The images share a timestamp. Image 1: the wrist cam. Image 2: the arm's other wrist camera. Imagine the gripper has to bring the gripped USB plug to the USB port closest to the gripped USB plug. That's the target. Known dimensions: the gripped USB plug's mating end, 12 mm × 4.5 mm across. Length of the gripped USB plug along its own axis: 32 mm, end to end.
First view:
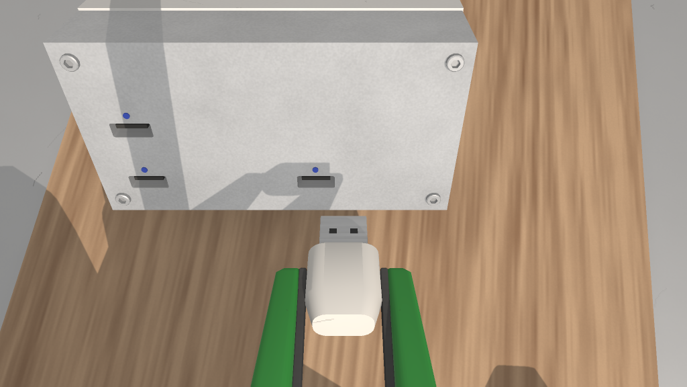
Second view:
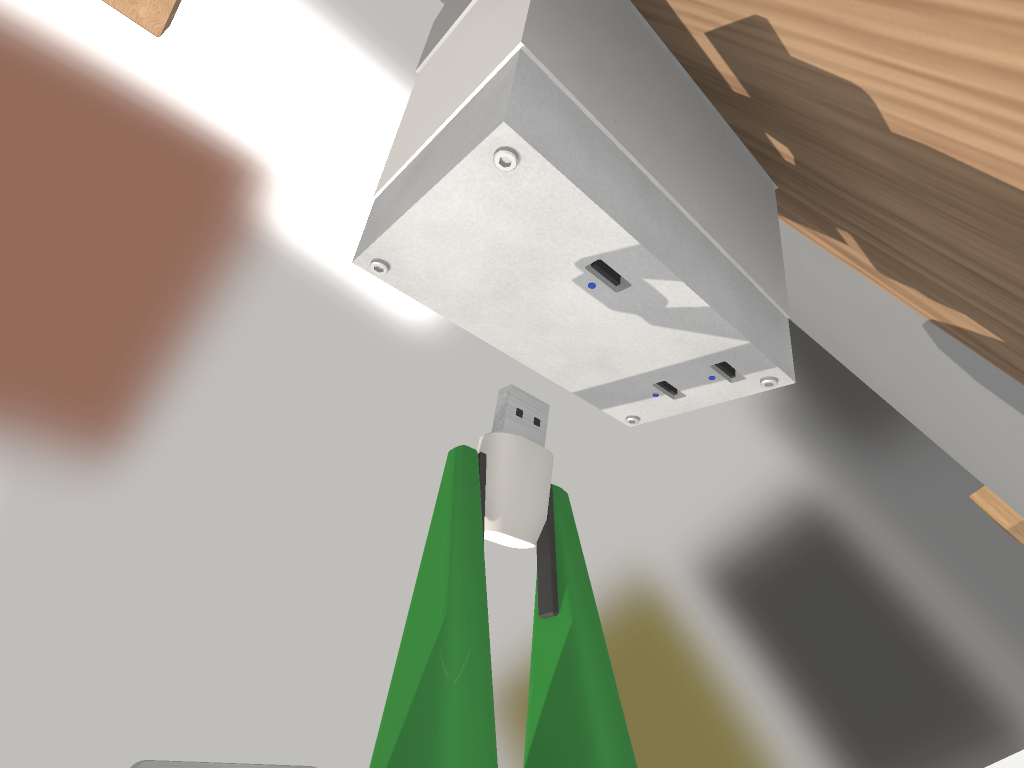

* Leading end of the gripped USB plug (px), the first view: (343, 221)
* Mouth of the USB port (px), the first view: (316, 182)
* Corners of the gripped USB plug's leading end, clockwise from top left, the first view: (320, 215), (366, 215), (365, 227), (321, 227)
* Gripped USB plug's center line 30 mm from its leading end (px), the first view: (343, 317)
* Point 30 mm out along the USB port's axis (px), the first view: (311, 248)
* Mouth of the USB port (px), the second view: (608, 276)
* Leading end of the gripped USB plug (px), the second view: (524, 397)
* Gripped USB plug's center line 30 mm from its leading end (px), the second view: (505, 529)
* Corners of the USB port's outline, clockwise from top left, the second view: (583, 267), (599, 258), (632, 285), (616, 293)
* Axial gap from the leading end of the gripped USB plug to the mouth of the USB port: 33.6 mm
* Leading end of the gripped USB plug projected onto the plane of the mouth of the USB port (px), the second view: (541, 280)
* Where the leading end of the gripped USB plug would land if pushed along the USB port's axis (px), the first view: (343, 147)
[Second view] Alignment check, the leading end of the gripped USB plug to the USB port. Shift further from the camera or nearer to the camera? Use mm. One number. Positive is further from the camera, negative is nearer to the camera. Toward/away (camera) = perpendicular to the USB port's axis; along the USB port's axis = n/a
-3.9
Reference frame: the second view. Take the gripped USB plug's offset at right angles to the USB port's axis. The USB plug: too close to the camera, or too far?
Too far
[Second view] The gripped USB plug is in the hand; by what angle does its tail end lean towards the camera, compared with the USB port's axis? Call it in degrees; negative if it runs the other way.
0.0
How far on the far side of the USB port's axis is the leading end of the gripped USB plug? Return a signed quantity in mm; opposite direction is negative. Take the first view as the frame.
-14.5
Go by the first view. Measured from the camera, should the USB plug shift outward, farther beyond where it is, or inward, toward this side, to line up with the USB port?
Outward
